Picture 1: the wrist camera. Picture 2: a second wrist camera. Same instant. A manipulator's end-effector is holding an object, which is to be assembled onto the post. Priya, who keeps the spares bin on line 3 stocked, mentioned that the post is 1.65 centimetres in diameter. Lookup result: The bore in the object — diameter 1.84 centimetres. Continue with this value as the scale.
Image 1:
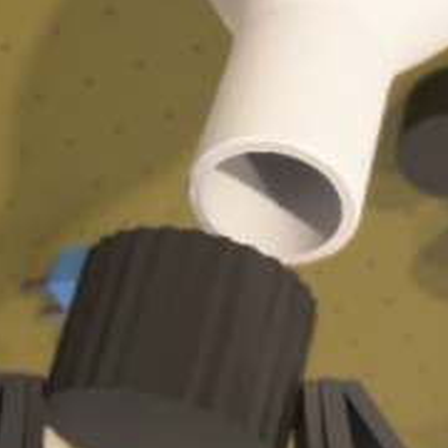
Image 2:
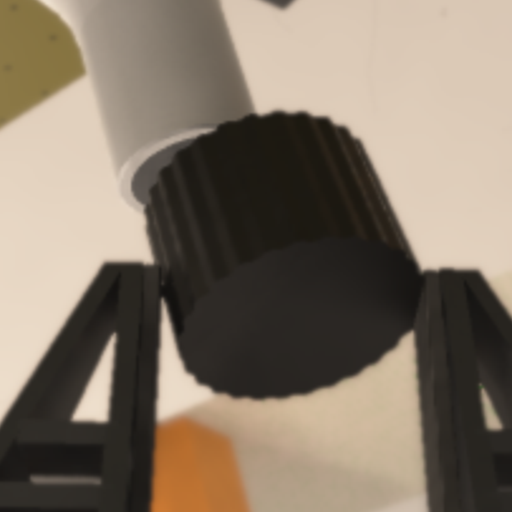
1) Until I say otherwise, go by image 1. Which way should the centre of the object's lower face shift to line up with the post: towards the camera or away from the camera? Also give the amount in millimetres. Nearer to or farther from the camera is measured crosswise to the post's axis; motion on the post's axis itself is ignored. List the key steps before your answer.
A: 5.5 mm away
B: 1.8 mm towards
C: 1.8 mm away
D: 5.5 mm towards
Image 1: leading end at (198, 292), post at (270, 206)
Image 2: leading end at (259, 201), post at (194, 175)
Let g be the gap along the axis, d the offset away from image 1's camera, and s the offset to the right in image 1
s ≈ -4.2 mm
In image 1 it looks 9.4 mm out along the axis: 0.72 g + 0.7 d + 0.02 s = 9.4
In image 2 it looks 4.2 mm out along the axis: 0.84 g - 0.52 d - 0.12 s = 4.2
Solving: g = 7.8 mm, d = 5.5 mm
Answer: D
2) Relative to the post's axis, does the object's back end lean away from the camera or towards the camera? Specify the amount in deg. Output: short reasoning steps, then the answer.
If it were straight, the object would be seen about 51° from end-on
It's seen about 63° from end-on
Its back end leans 63 - 51 = 12° away from the camera, so its leading end points towards the camera
Answer: away, 12 degrees
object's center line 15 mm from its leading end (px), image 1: (160, 435)
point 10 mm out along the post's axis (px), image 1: (248, 285)
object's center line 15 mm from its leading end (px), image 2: (301, 319)
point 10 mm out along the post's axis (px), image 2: (218, 256)
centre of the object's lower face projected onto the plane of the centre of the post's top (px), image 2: (238, 137)
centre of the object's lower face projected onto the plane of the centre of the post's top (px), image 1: (217, 233)
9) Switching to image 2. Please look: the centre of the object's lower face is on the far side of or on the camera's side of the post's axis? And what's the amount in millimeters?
camera's side, 4.3 mm
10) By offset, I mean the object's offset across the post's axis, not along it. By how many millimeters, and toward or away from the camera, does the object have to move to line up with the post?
4.3 mm away from the camera.
